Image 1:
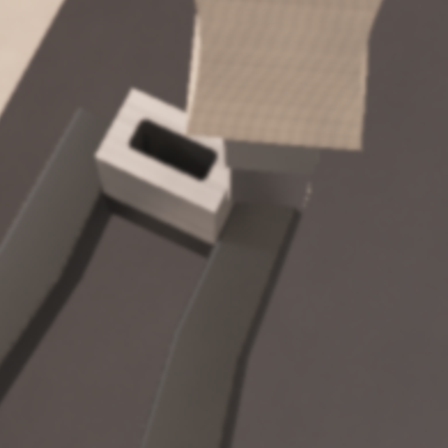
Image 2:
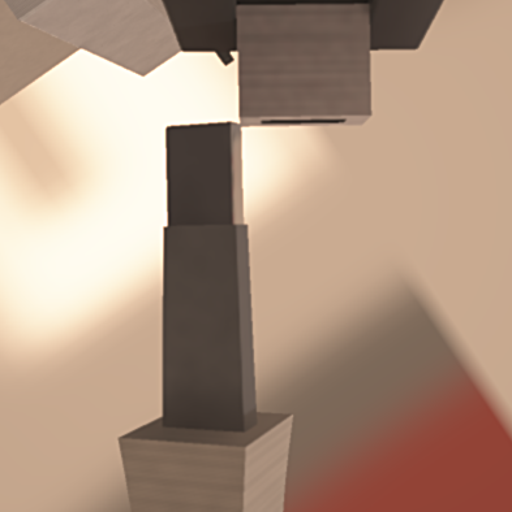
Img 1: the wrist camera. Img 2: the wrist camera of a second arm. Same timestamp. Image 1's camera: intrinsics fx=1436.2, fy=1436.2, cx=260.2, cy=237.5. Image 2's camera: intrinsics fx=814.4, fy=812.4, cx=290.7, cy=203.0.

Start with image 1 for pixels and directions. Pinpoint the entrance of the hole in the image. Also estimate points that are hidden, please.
(173, 149)
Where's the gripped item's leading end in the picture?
(267, 192)
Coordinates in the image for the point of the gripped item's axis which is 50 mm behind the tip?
(281, 40)
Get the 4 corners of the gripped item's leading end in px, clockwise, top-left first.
(231, 177), (305, 183), (304, 207), (229, 201)
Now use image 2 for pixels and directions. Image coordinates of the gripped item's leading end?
(203, 124)
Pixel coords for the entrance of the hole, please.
(303, 121)
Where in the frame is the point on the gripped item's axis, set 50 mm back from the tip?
(210, 466)
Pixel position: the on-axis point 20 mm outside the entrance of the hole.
(306, 257)
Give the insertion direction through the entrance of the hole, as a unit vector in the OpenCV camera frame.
[-0.02, -1.00, 0.02]
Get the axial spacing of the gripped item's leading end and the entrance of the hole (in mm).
0.2 mm
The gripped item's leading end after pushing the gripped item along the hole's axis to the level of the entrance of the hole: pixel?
(203, 123)
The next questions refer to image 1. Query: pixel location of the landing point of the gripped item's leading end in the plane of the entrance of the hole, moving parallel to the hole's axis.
(267, 192)
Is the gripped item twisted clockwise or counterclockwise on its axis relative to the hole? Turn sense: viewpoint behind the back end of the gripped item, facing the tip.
counterclockwise
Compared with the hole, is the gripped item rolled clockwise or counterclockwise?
counterclockwise
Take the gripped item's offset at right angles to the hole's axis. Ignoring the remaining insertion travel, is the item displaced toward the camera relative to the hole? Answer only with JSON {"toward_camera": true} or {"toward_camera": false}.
{"toward_camera": true}
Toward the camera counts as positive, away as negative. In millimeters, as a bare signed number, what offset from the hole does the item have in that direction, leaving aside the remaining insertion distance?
6.4
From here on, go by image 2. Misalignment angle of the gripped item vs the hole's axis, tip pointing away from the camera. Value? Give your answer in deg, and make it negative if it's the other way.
0
